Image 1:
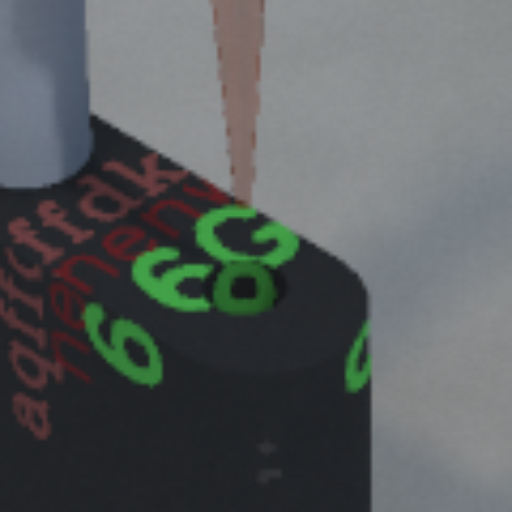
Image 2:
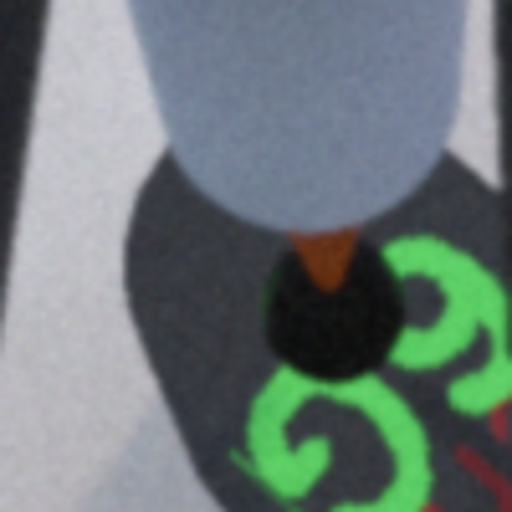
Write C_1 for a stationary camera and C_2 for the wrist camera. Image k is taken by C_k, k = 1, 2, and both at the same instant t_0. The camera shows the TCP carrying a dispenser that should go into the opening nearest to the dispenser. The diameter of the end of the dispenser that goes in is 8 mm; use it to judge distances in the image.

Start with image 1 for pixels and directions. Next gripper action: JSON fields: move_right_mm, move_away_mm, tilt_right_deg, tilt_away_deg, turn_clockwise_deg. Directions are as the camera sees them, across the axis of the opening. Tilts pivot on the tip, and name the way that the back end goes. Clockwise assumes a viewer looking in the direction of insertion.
{"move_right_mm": -0.1, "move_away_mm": 0.2, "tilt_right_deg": 0, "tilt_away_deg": 0, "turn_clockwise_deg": 0}
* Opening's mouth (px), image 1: (244, 286)
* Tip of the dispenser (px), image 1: (243, 203)
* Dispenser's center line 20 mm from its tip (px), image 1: (238, 36)
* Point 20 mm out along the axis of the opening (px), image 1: (239, 122)
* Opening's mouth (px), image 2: (334, 308)
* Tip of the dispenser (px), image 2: (328, 273)
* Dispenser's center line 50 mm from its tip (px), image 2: (306, 55)
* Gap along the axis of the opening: 10.3 mm
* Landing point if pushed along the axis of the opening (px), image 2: (331, 305)
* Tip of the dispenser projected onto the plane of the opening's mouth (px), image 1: (245, 287)
